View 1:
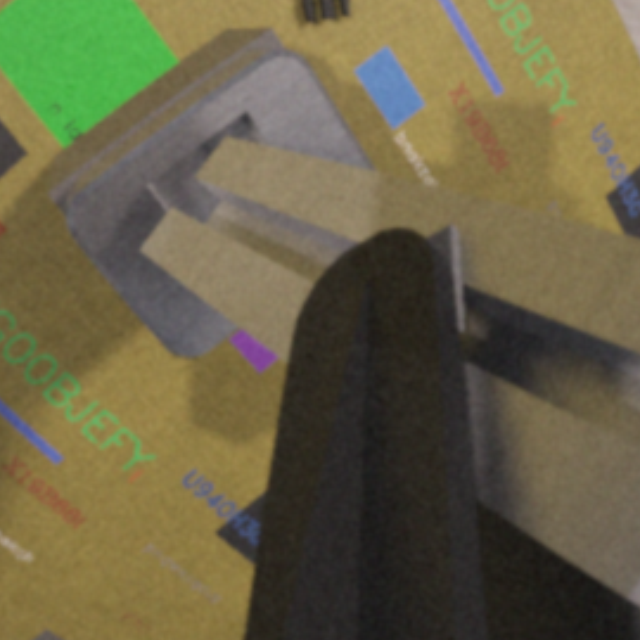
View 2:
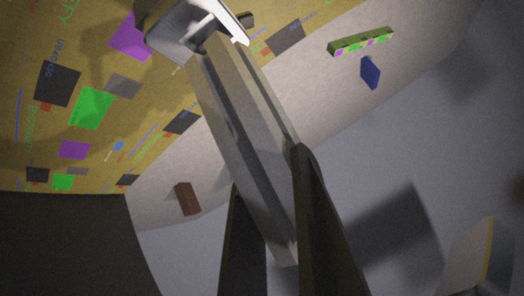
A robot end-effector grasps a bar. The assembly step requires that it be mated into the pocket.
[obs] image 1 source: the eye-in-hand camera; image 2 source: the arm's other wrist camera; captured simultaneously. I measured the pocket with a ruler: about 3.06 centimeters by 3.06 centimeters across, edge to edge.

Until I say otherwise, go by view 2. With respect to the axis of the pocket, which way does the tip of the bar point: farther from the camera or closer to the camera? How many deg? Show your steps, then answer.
Tip at [215, 54]
50 mm back along its center line: [250, 122]
If it were straight, that would be at [249, 114]
The difference has a component of 8.7 px farther from the camera
At about 0.89 px/mm, that's 8.7 / 0.89 = 9.8 mm
Its back end leans asin(9.8 / 50) = 11° that way, so its tip points closer to the camera
So: closer, 11°
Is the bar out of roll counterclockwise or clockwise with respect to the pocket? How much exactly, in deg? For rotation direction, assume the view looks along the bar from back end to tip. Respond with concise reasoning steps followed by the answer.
Across its tip, its midline runs from [200, 69] to [232, 38]
Matched to the pocket, that would run from [197, 67] to [235, 40]
So it's rolled about 13° counterclockwise
So: counterclockwise, 13°
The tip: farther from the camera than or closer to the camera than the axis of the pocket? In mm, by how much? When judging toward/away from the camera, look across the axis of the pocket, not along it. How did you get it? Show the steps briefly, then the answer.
View 2: tip at [215, 54], pocket at [207, 38]
View 1: tip at [232, 233], pocket at [231, 195]
Let g be the gap along the axis, d the offset away from view 2's camera, and s the offset to the right in view 2
s ≈ -0.5 mm
In view 2 it looks 11.7 mm out along the axis: 0.6 g + 0.8 d = 11.7
In view 1 it looks -5.4 mm across the axis (right is positive): 0.94 d + 0.35 s = -5.4
Solving: g = 26.9 mm, d = -5.6 mm
So: closer, 5.6 mm
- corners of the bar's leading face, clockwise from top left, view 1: [226, 136], [317, 218], [240, 324], [139, 249]
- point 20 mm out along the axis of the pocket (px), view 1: [248, 213]
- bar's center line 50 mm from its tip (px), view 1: [349, 292]
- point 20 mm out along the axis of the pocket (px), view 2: [216, 53]
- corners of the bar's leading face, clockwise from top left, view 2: [216, 30], [246, 45], [216, 72], [183, 65]
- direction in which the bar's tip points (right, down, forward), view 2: [-0.44, -0.89, 0.12]
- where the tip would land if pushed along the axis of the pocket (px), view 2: [204, 33]
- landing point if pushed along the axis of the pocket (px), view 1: [211, 206]
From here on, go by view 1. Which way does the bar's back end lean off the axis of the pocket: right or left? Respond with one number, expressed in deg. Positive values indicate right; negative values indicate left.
+11
